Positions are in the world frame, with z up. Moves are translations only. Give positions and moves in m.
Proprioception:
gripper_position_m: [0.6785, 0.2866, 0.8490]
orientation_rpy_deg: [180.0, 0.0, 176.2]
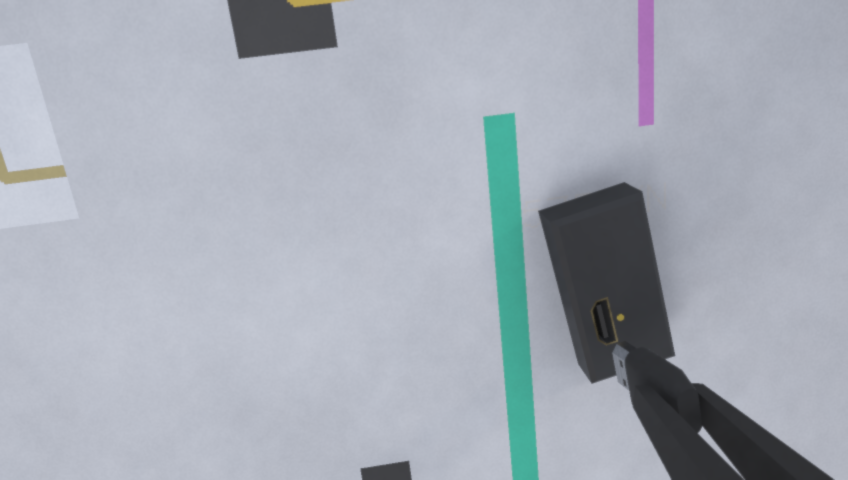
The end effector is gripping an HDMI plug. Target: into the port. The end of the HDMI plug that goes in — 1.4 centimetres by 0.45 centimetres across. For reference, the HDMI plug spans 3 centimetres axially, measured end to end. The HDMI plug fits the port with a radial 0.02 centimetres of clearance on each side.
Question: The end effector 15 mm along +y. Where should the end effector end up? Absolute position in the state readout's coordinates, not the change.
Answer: [0.6785, 0.3016, 0.8490]
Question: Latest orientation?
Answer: [180.0, 0.0, 176.2]
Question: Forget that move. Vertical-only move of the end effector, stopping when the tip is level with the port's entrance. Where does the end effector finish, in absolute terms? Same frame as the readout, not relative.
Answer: [0.6785, 0.2866, 0.8398]
